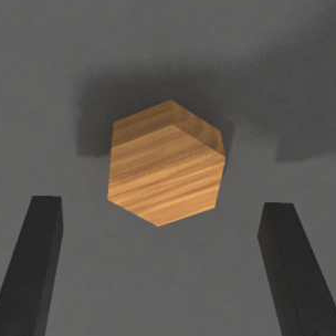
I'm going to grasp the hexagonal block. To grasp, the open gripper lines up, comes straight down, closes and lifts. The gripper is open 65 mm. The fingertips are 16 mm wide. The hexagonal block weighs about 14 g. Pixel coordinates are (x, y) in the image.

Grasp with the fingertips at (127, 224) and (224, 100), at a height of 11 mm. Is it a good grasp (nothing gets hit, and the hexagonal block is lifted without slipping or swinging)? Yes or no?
Yes
